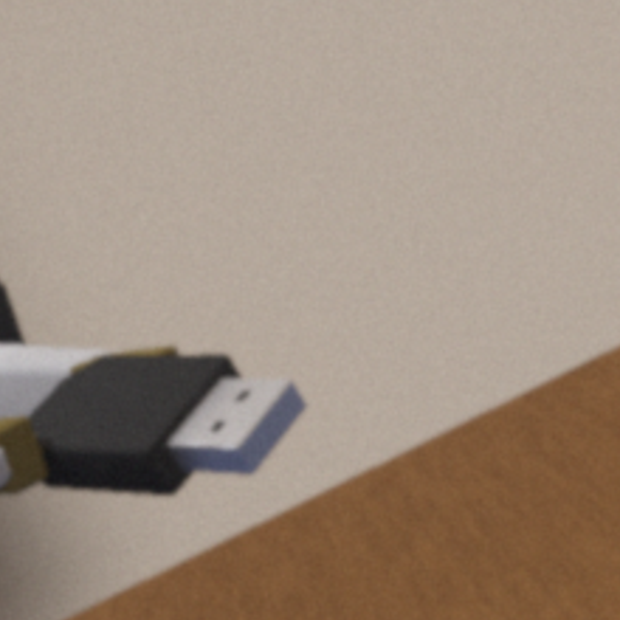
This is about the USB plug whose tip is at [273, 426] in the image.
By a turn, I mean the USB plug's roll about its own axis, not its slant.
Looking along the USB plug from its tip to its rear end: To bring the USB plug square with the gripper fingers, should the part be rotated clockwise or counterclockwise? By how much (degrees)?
clockwise, 19.7 deg
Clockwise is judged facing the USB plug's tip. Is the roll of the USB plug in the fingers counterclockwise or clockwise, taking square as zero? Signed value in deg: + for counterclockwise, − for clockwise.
19.7
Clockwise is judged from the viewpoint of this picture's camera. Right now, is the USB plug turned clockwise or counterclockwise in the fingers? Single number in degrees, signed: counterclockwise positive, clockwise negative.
19.7
